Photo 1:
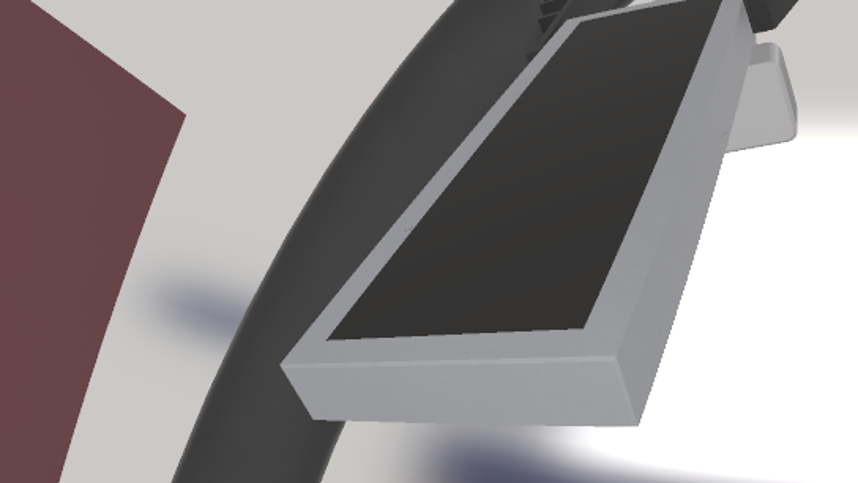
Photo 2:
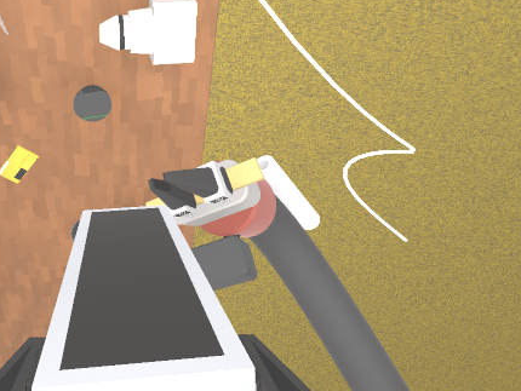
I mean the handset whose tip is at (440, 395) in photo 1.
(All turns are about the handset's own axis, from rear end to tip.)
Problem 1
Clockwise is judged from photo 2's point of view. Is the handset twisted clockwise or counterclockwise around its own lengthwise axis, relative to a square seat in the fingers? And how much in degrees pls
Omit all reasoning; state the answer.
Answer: Counterclockwise, 2°

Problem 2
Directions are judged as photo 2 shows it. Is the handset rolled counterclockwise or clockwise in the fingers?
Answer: Counterclockwise

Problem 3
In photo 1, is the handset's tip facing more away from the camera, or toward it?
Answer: Toward
